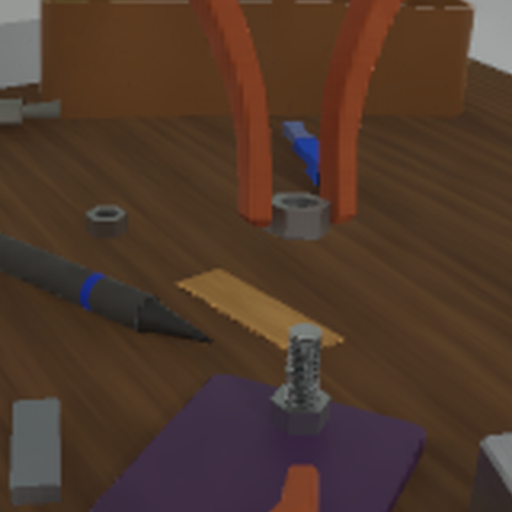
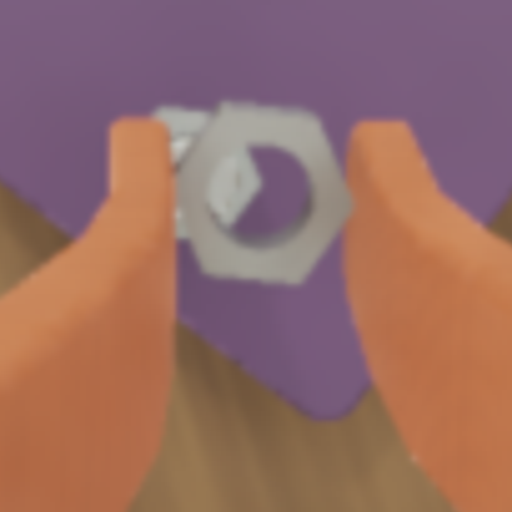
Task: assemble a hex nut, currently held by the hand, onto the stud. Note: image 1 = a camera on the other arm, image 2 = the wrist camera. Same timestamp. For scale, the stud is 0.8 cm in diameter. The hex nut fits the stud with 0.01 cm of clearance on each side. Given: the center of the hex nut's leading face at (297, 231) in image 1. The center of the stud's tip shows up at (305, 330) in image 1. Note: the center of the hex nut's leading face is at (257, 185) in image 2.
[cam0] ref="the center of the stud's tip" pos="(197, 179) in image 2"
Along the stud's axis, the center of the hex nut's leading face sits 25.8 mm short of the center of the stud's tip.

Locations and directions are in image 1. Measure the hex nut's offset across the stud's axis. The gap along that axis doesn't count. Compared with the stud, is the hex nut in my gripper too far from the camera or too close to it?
It's too close to the camera.
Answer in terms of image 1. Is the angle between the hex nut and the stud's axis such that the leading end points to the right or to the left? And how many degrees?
Right, 0.2°
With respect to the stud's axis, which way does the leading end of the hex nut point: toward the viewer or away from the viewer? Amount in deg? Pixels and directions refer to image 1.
Toward, 6.1°
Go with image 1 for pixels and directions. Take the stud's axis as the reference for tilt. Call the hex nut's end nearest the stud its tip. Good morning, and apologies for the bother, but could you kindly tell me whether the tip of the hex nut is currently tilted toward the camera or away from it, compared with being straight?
Toward
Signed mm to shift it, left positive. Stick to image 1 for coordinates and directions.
-3.6 mm
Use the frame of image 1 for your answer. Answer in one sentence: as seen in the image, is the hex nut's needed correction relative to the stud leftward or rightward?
Its needed correction is rightward.
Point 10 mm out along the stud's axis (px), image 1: (308, 292)
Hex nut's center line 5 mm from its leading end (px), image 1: (298, 209)
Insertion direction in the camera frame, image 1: [-0.10, 0.83, 0.54]
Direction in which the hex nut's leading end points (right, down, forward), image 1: [-0.09, 0.89, 0.45]
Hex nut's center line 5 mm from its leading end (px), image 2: (260, 193)
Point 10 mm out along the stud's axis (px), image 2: (201, 182)
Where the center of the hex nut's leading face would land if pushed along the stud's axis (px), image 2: (237, 177)
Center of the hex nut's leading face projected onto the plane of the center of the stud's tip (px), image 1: (290, 332)
